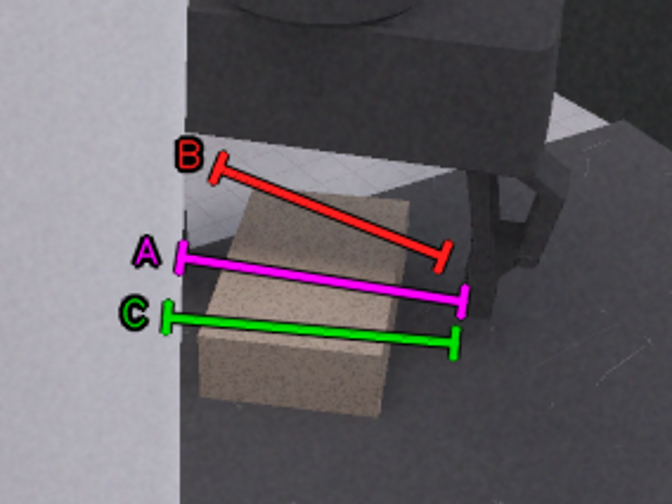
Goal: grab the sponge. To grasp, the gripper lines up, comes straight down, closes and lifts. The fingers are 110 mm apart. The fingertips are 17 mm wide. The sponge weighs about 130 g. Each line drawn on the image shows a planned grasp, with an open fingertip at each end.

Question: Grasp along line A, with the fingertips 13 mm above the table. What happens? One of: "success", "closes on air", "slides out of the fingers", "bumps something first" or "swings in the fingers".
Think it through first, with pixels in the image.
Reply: Open fingertips: (181, 257) and (463, 301)
Way in: clear.
The fingers overlap it by 14 mm from their tips.
Width at the pads: 63 mm
Once gripped, the pads press on it about 5° from head-on.
Weight: about 130 g
Center of mass: (311, 292), 10 mm horizontally from the middle of where it's gripped
The pads can hold that.
Answer: success
